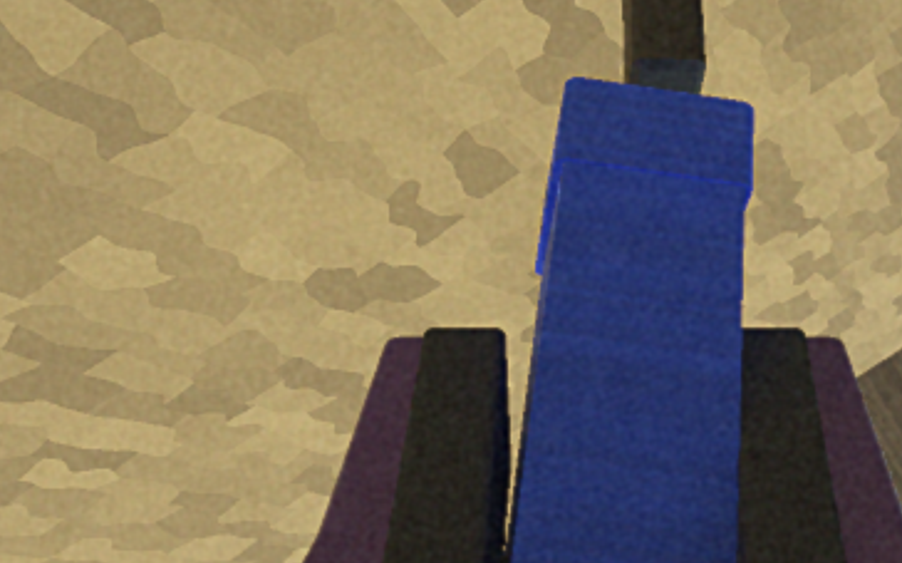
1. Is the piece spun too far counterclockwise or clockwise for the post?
Clockwise

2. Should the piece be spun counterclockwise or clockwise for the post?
Counterclockwise

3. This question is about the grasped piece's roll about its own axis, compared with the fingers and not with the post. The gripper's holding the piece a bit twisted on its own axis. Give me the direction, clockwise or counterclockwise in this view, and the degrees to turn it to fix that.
Counterclockwise, 7°

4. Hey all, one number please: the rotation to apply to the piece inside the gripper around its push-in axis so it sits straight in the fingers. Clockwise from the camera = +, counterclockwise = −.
-7°

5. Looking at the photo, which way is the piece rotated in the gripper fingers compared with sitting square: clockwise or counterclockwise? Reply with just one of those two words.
clockwise

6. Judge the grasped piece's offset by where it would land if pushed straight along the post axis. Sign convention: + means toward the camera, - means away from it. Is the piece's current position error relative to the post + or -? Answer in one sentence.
The error is +.

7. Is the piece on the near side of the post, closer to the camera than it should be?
Yes

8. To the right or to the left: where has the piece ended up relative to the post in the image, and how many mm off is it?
To the left, 2.2 mm

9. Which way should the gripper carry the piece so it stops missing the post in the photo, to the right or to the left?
It should carry it to the right.

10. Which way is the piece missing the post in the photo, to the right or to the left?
It's missing it to the left.

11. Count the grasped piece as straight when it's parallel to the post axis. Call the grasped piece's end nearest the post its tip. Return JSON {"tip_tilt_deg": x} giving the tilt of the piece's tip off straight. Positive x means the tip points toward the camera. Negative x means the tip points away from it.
{"tip_tilt_deg": -3}

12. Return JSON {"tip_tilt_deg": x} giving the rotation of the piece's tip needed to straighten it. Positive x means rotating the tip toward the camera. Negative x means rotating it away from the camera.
{"tip_tilt_deg": 3}

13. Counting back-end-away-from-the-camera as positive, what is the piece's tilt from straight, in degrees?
-3 degrees

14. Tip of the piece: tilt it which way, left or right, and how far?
5° to the left
